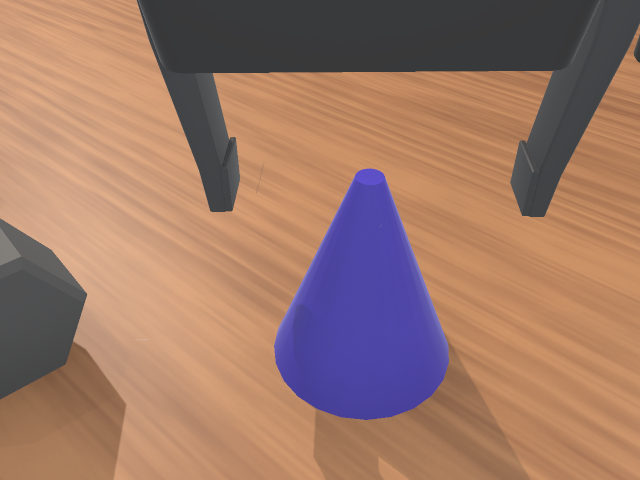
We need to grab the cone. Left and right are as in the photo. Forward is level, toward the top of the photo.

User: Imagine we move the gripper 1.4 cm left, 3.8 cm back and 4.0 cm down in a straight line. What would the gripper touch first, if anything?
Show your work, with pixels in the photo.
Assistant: Path of the gripper's tip: (375, 197) to (340, 343)
Height above the table: 6.1 cm to 2.1 cm
Nothing is in the way.
Answer: Nothing
